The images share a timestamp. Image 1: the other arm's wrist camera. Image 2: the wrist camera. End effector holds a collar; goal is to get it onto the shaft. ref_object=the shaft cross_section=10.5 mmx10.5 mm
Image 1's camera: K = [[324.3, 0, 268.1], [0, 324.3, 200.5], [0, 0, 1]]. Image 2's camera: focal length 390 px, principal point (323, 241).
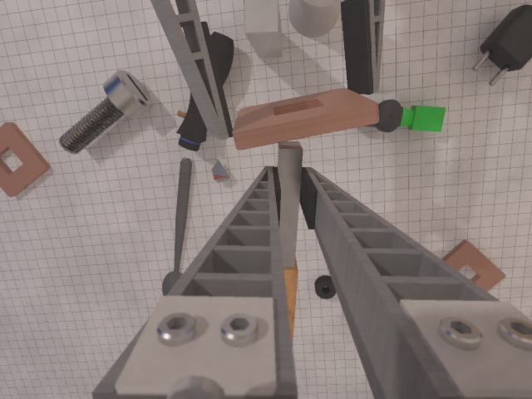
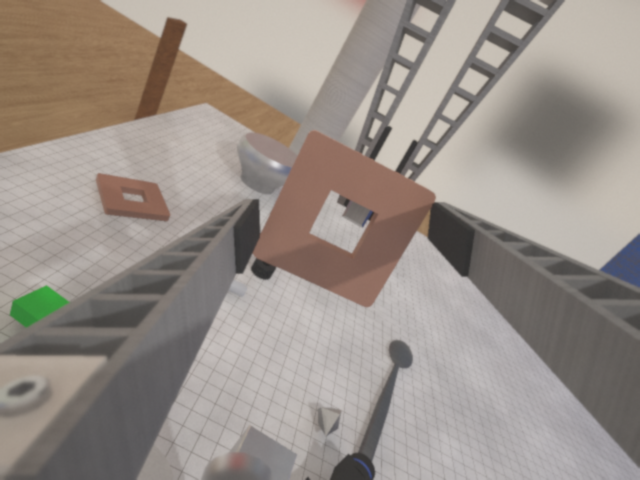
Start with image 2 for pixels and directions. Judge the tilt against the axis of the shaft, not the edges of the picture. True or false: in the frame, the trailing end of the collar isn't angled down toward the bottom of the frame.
False
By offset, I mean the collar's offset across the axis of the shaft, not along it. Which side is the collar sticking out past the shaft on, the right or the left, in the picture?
left
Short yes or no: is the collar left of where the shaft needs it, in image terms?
Yes
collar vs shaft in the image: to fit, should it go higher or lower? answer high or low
high
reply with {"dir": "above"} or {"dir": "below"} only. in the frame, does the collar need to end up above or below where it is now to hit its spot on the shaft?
{"dir": "above"}
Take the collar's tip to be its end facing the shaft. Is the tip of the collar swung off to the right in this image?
No.
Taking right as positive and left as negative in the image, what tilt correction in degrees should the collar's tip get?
12°
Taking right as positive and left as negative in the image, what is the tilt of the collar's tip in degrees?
-12°
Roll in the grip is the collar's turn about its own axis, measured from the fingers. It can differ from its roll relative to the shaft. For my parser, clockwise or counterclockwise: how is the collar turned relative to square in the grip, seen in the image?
clockwise
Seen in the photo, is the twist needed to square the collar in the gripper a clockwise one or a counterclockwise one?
It's a counterclockwise twist.
